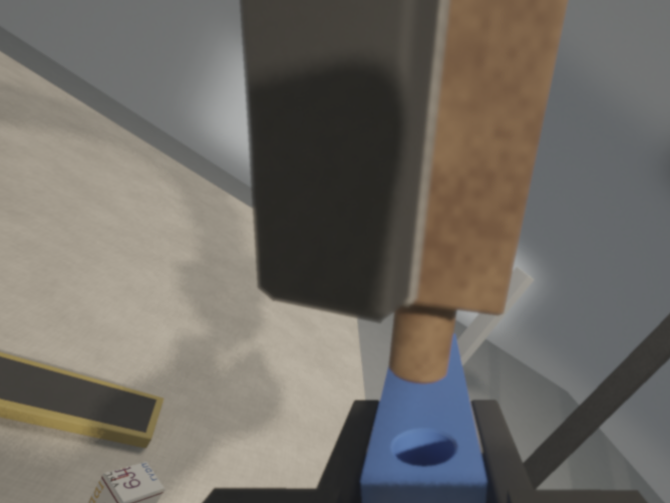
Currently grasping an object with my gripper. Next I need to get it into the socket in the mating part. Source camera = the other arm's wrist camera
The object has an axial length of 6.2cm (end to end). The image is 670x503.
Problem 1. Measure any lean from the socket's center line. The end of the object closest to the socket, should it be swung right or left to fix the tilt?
It should be swung right.
